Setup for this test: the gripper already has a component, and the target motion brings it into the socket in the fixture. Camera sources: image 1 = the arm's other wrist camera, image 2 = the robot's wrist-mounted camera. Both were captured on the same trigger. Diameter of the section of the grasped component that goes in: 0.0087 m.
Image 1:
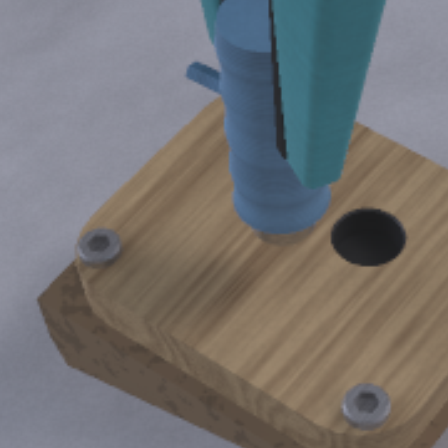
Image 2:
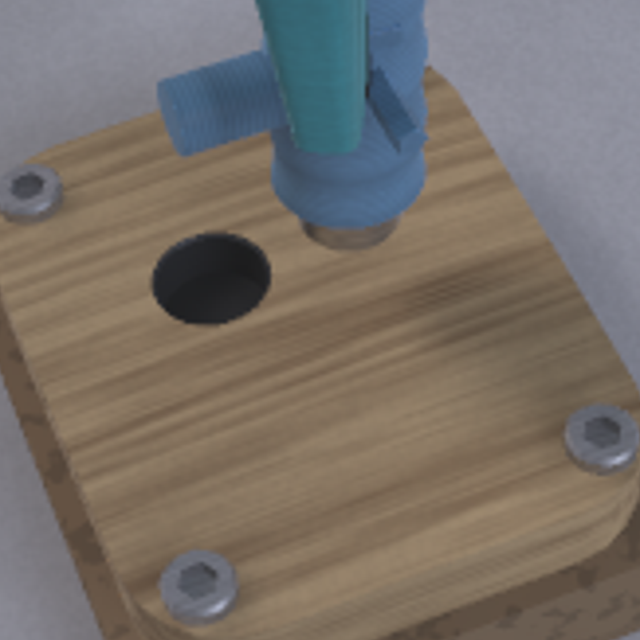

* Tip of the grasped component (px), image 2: (349, 214)

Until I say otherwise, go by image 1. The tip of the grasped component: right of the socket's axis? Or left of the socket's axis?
Left

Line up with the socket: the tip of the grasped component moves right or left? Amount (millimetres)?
Right, 11.5 mm

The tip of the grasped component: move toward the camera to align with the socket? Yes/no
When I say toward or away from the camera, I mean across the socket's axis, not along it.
No

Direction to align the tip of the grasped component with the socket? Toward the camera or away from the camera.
Away
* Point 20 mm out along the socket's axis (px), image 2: (188, 127)
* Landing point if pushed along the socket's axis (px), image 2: (353, 287)
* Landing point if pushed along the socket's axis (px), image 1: (286, 266)
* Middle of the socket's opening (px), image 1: (368, 236)
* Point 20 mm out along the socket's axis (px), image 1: (371, 142)
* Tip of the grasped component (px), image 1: (283, 221)
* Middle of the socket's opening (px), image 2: (211, 278)

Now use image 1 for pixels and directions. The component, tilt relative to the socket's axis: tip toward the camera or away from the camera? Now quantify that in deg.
Away, 1 degree
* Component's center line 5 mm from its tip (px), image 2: (348, 174)

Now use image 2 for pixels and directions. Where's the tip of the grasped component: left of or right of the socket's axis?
Right

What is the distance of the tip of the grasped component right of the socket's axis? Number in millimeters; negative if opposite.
+12.3
